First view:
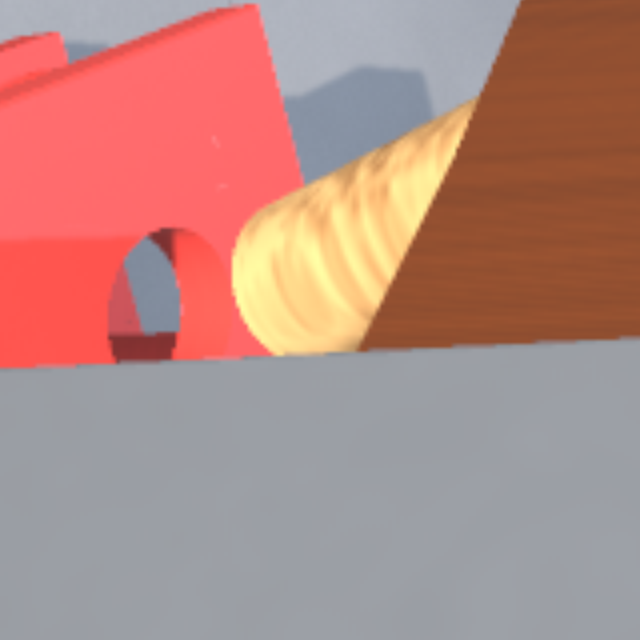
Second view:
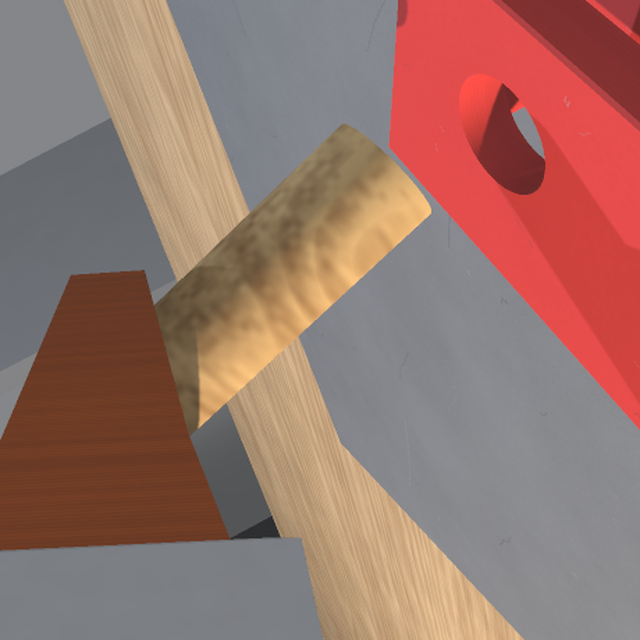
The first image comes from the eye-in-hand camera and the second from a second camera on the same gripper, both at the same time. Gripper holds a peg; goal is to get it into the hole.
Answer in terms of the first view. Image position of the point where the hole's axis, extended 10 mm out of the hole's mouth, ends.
[257, 311]
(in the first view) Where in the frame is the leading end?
[305, 281]
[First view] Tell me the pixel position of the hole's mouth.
[172, 313]
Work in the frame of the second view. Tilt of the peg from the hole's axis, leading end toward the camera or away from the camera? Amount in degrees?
Toward, 11°
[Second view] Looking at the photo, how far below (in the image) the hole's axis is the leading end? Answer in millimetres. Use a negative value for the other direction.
-3
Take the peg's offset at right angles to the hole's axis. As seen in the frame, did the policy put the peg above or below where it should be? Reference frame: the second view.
Above
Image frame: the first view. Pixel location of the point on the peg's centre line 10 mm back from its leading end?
[373, 250]
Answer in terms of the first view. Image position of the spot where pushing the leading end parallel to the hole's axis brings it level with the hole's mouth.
[198, 285]
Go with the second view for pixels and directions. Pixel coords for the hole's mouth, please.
[499, 135]
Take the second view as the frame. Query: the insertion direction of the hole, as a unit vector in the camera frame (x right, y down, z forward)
[0.88, -0.47, 0.02]
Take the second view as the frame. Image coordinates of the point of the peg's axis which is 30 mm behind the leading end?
[204, 340]
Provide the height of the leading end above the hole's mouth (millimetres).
13 mm
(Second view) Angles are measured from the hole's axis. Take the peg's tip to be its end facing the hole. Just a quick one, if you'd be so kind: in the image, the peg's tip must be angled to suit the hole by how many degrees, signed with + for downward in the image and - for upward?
+16°
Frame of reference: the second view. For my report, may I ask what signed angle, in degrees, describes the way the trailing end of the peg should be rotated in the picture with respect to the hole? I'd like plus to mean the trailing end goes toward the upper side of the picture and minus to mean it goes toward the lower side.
+16°
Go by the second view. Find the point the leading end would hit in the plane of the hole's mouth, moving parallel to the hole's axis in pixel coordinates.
[477, 120]
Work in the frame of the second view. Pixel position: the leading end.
[385, 169]
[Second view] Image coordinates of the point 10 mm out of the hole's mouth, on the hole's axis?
[425, 175]
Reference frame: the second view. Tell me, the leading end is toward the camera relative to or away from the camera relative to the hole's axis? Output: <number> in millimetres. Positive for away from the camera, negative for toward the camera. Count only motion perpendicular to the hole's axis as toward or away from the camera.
3
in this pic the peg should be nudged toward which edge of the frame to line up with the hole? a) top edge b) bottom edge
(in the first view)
b
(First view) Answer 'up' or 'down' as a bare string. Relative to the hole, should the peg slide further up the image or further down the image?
down
